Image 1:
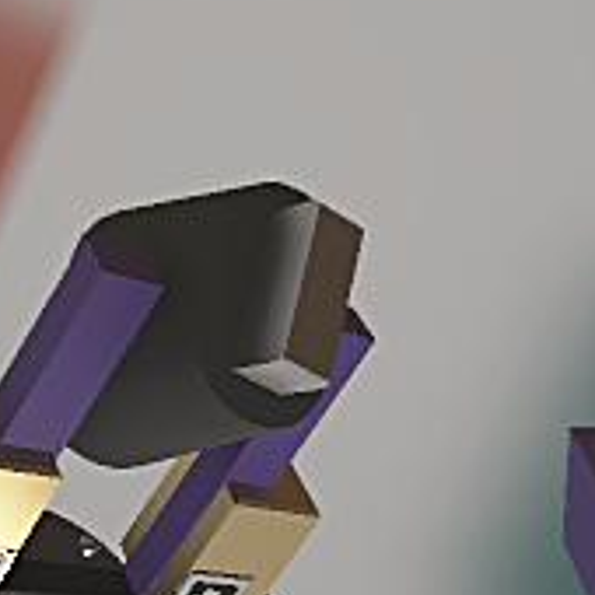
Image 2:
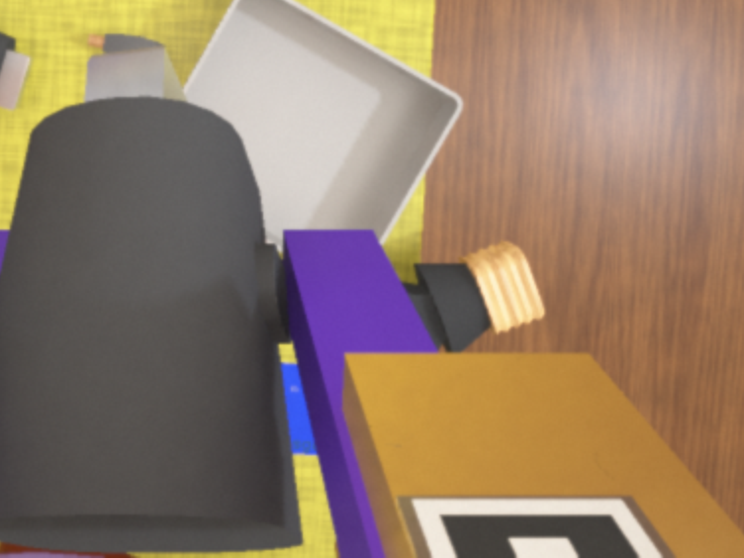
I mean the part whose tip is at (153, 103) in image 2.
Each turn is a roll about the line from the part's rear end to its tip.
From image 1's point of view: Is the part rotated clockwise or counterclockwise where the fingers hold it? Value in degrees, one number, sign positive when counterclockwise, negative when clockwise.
-13
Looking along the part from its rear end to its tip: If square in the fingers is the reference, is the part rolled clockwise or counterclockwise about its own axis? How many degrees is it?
13° counterclockwise
